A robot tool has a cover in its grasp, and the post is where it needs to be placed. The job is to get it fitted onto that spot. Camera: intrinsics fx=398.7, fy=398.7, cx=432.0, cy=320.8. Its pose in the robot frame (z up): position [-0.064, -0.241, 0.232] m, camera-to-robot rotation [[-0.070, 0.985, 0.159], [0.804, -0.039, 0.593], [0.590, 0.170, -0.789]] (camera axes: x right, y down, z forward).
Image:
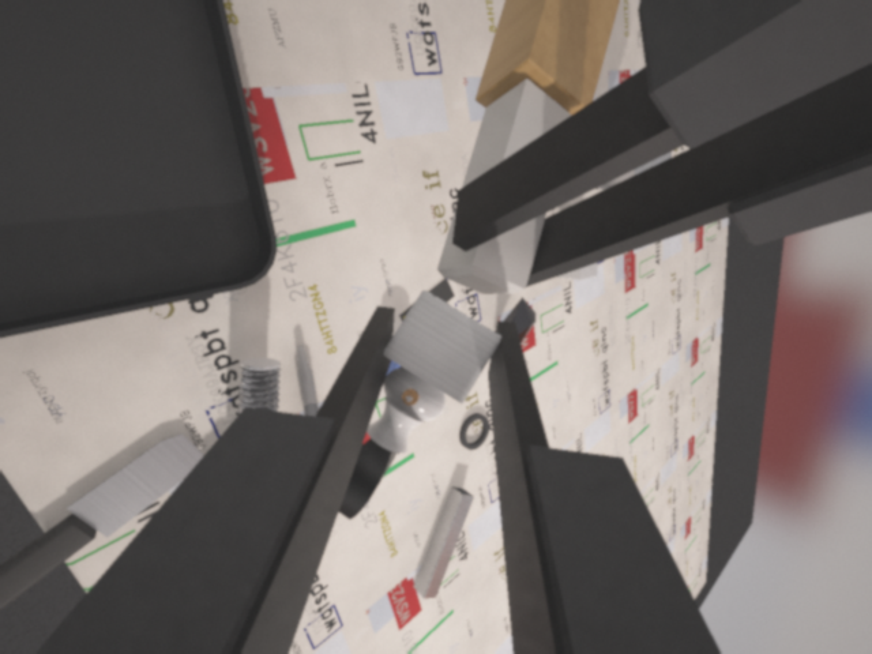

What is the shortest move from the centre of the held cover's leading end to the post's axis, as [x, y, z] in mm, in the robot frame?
[0.7, 2.2, 0.8]
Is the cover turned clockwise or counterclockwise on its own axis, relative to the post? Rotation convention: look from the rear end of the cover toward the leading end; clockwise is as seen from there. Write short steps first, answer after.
Across its leading end, its midline runs from (424, 297) to (497, 341)
Matched to the post, that would run from (429, 296) to (488, 340)
So it's rolled about 32° counterclockwise
Final answer: Counterclockwise
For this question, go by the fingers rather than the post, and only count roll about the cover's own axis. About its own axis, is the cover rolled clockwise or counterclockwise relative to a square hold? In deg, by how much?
1° counterclockwise
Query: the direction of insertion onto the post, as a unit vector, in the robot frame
[-0.94, 0.33, -0.08]
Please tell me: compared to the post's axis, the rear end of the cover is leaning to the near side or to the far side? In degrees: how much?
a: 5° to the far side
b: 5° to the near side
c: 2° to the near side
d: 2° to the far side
c
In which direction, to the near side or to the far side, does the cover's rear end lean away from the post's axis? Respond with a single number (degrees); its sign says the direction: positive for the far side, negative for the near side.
-2
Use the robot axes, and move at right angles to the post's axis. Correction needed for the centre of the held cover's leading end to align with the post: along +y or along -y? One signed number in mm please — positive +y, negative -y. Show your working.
Move right ≈ 2.2 mm, along [0.20, 0.72, 0.67]
Move to the far side ≈ 0.9 mm, along [0.27, 0.62, -0.74]
y: 2.2 × 0.72 + 0.9 × 0.62 = 2.1 mm
Final answer: 2.1
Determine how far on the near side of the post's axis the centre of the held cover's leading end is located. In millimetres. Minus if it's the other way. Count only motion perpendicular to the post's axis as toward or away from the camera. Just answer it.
0.9
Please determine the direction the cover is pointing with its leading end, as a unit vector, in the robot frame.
[-0.85, 0.52, 0.08]
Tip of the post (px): (477, 285)
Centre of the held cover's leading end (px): (460, 319)
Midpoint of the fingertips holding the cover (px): (442, 341)
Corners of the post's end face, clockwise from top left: (443, 277), (472, 274), (514, 293), (482, 294)
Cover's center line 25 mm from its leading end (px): (417, 389)
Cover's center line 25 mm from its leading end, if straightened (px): (437, 398)
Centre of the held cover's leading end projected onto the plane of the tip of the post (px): (471, 282)
